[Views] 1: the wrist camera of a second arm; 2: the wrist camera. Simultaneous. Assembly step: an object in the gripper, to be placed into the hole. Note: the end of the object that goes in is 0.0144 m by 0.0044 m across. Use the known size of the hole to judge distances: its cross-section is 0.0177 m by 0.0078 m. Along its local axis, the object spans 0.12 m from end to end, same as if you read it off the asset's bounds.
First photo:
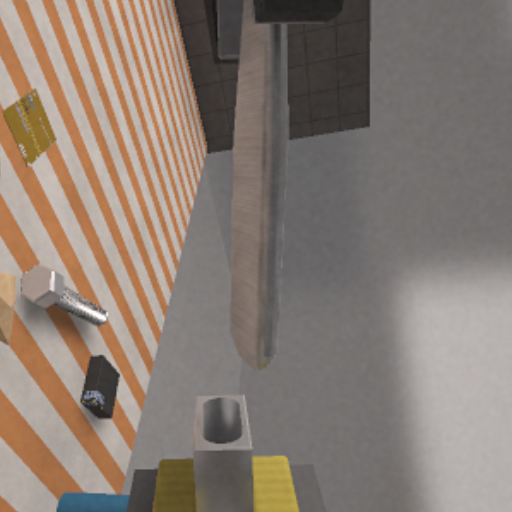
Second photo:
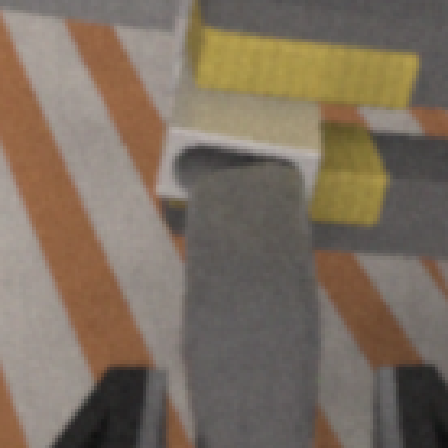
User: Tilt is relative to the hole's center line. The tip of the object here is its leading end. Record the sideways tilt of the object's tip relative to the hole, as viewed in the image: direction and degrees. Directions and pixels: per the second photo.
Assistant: Left, 2°
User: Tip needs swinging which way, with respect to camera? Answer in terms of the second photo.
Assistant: Toward the camera.
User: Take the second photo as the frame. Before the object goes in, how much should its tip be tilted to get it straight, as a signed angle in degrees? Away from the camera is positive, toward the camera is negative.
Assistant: -2°
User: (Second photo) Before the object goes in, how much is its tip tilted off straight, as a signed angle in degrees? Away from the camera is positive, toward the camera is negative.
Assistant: +2°
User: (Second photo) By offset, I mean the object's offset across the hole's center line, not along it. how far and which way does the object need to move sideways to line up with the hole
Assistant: 1.0 mm left
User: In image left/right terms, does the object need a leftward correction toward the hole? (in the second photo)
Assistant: Yes
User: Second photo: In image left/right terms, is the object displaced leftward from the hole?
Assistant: No
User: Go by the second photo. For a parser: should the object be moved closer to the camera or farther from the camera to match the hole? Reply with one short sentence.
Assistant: It should be moved farther from the camera.
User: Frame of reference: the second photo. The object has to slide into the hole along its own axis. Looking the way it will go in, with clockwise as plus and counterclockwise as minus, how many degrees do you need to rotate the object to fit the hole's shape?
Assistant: +21°
